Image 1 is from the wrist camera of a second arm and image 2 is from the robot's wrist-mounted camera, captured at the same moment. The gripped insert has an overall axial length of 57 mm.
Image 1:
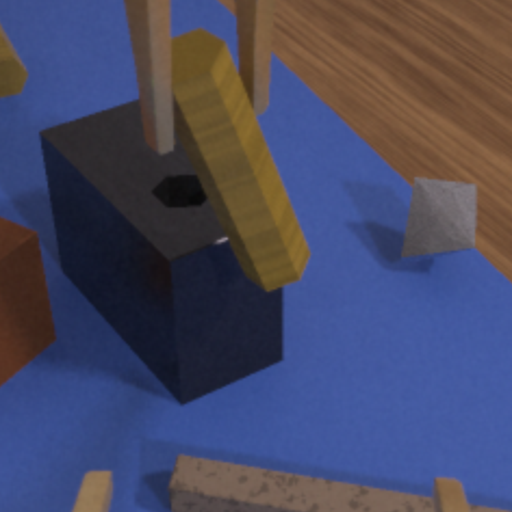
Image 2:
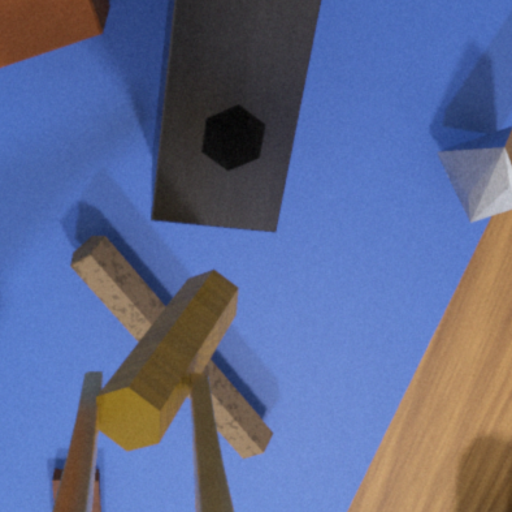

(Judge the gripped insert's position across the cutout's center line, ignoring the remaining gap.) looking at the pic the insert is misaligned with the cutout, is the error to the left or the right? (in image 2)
to the left

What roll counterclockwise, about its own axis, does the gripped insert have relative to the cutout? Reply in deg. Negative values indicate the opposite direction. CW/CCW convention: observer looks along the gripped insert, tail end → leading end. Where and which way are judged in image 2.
4.6

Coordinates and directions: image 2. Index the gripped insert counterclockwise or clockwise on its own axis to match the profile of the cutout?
Clockwise

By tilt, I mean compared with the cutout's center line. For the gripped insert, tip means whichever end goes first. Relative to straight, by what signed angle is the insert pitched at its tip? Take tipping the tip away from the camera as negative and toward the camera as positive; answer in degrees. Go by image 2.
-6.6°

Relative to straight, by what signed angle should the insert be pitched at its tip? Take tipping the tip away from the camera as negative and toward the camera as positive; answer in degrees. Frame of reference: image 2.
+6.6°

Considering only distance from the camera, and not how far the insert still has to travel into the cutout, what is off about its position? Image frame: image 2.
It is too far from the camera

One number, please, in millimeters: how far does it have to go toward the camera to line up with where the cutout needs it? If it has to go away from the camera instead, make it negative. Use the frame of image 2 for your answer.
+37 mm

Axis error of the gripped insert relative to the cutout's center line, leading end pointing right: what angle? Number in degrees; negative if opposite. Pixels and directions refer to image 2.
18.8

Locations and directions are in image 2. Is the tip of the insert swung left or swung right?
It's swung right.
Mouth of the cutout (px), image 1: [183, 190]
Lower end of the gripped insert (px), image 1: [278, 264]
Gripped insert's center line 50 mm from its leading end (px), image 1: [198, 86]
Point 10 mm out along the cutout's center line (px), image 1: [181, 153]
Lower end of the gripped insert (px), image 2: [212, 296]
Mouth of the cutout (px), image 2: [233, 138]
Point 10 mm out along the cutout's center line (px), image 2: [236, 153]
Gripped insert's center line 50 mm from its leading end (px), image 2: [140, 401]
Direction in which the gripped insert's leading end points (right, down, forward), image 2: [0.35, -0.46, 0.82]
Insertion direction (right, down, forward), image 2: [0.01, -0.53, 0.85]
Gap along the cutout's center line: 0.002 m
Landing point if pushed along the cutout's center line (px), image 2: [211, 291]
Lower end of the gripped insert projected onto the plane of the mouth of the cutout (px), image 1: [278, 273]

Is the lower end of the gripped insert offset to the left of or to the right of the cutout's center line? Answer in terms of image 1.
Right

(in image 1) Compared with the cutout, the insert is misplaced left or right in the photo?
Right
